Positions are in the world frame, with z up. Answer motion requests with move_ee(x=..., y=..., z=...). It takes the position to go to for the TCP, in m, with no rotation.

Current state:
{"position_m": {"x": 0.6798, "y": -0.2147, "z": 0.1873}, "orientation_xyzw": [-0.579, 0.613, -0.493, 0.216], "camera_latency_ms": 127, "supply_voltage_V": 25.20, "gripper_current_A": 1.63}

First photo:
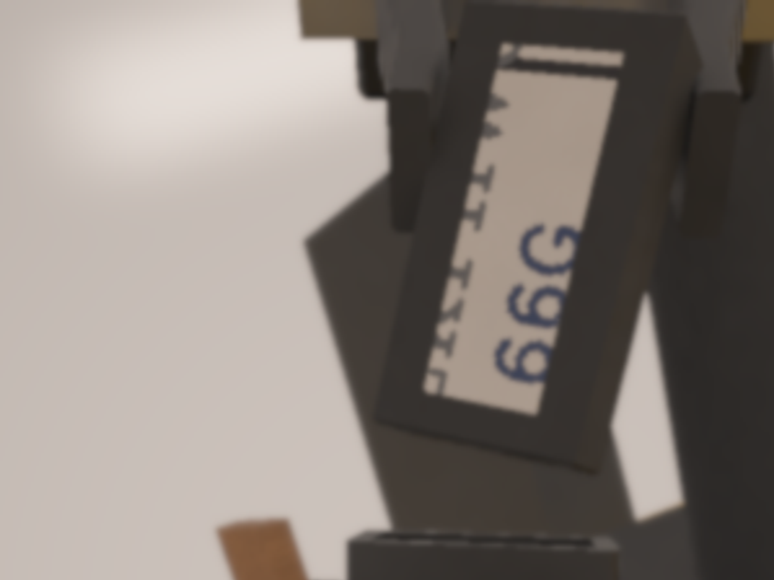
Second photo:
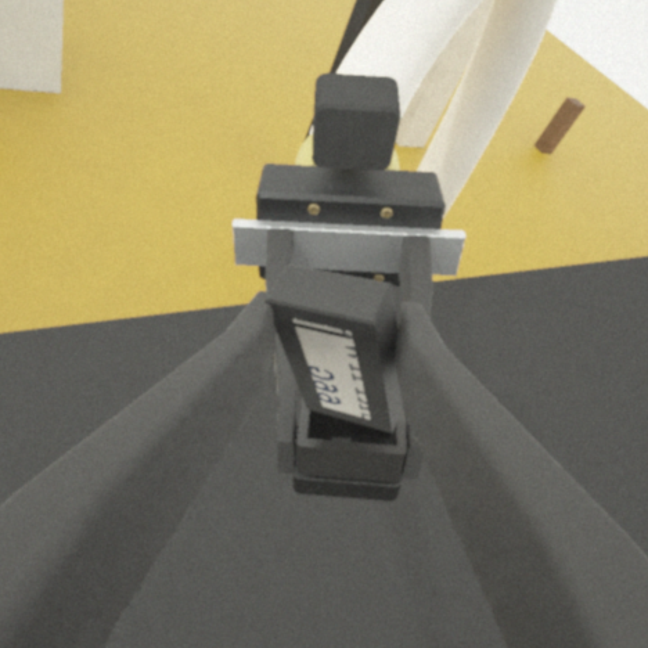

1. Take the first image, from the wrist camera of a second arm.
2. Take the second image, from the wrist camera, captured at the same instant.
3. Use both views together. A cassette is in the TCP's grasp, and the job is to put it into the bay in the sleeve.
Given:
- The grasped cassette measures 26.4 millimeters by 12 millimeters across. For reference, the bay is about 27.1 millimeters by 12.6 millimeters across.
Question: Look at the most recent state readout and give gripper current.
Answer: 1.63 A
